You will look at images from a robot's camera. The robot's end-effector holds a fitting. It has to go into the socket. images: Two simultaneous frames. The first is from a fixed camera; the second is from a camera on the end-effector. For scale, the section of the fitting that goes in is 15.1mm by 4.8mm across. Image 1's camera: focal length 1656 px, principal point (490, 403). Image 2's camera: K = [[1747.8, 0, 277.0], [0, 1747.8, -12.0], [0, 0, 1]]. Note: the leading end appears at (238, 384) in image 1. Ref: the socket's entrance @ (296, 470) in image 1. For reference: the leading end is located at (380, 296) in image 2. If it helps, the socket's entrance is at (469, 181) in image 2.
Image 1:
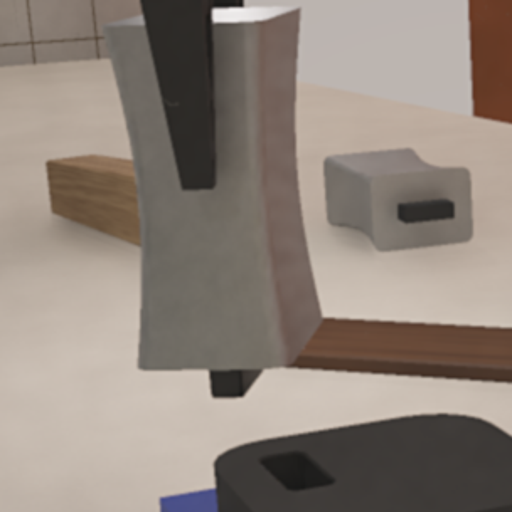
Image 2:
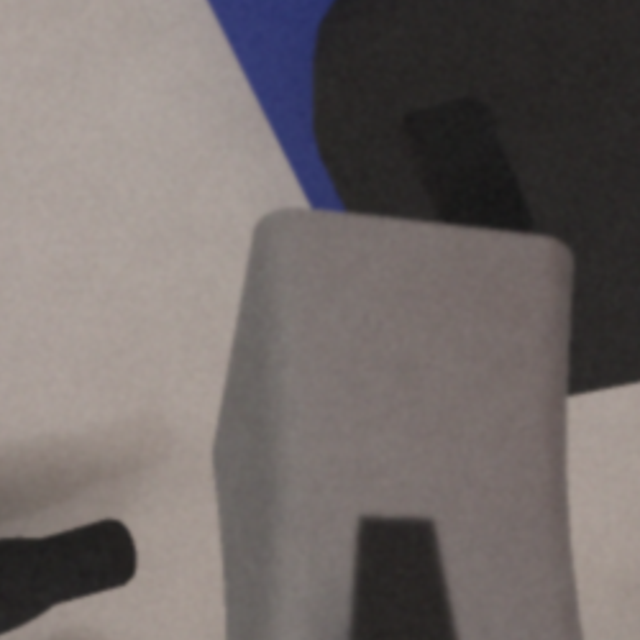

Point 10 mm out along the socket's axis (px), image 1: (291, 406)
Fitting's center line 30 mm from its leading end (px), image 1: (220, 181)
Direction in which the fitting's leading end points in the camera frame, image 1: [0.04, 0.96, 0.29]
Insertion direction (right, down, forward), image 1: [0.04, 0.96, 0.29]
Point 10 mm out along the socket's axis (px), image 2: (477, 274)
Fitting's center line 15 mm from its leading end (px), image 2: (384, 465)
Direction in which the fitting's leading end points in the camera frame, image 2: [0.03, -0.63, 0.78]
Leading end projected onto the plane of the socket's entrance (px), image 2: (377, 169)
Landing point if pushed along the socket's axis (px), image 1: (245, 470)
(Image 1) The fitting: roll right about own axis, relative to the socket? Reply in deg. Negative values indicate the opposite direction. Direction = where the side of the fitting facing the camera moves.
-28
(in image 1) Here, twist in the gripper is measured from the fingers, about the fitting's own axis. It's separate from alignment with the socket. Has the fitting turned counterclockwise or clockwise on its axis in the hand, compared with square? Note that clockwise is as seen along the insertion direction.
Clockwise
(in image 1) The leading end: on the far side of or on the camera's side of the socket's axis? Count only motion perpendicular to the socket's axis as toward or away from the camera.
Far side
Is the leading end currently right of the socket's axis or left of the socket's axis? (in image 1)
Left
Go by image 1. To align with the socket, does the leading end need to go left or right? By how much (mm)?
Right, 7 mm
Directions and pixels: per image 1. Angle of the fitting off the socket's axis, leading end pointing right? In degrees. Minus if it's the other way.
0
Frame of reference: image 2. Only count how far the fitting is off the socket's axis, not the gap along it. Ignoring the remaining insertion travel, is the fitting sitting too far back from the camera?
No.
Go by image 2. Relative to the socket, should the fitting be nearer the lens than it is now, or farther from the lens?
Farther
